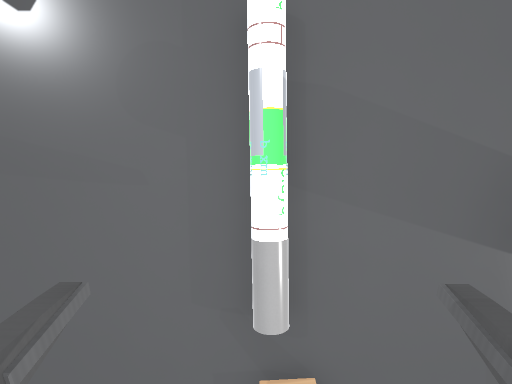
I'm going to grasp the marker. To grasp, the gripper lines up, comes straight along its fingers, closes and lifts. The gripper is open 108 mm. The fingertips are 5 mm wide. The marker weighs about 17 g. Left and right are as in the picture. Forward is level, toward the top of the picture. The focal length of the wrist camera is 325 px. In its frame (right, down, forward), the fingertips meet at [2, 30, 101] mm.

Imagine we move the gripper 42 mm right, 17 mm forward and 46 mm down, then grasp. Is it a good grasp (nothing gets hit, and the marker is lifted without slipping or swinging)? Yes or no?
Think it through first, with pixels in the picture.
Open fingertips: [236, 213] and [479, 213]
Their height above the table: 4 mm
Way in: clear.
The fingers overlap it by 13 mm from their tips.
Width at the pads: 17 mm
Once gripped, the pads press on it about 15° from head-on.
Weight: about 17 g
Center of mass: [268, 170]
The pads can hold that.
Answer: Yes
